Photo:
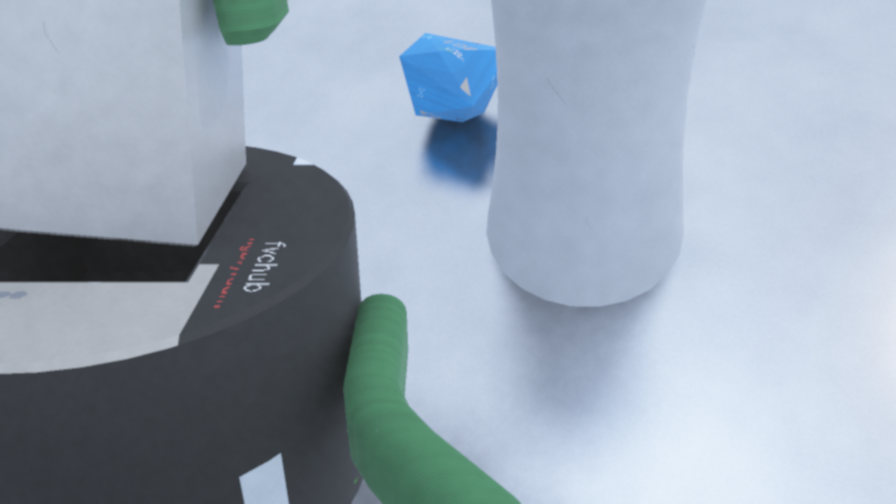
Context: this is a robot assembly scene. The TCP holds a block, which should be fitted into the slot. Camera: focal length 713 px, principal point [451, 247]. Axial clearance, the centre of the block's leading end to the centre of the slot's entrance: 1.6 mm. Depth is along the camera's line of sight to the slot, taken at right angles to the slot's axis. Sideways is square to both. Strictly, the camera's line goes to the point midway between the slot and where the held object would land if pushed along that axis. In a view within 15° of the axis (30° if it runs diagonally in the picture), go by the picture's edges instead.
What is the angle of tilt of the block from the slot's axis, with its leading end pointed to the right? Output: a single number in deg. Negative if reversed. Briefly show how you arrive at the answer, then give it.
Leading end at [130, 195]
20 mm back along its center line: [113, 53]
If it were straight, that would be at [96, 52]
The difference has a component of 15.6 px to the right
At about 8.6 px/mm, that's 15.6 / 8.6 = 1.8 mm
Its tail end leans asin(1.8 / 20) = 5° that way, so its leading end points to the left
=> -5
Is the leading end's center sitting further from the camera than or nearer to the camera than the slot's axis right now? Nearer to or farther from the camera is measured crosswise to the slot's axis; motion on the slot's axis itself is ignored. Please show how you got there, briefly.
Leading end at [130, 195], slot at [114, 225]
Gap along the axis ≈ 1.6 mm
Pushed straight in, it lands at [133, 206]
Its miss has a component of 15.6 px further from the camera
Scale that way ≈ 2.95 px/mm
Offset = 15.6 / 2.95 = 5.3 mm
=> Further
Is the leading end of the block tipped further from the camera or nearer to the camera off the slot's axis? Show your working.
If it were straight, the block would be seen about 68° from end-on
It's seen about 64° from end-on
Its tail end leans 68 - 64 = 4° nearer to the camera, so its leading end points further from the camera
=> Further
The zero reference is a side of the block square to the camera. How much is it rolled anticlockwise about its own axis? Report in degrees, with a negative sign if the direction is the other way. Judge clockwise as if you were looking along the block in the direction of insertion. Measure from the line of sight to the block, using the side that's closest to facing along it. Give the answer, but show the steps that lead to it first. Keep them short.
Across its leading end, its midline runs from [40, 187] to [219, 203]
Square to the camera, that would run from [30, 203] to [221, 188]
So it's rolled about 23° clockwise
=> -23
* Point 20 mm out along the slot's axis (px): [76, 77]
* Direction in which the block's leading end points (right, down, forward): [-0.11, 0.87, 0.49]
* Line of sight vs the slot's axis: 66°
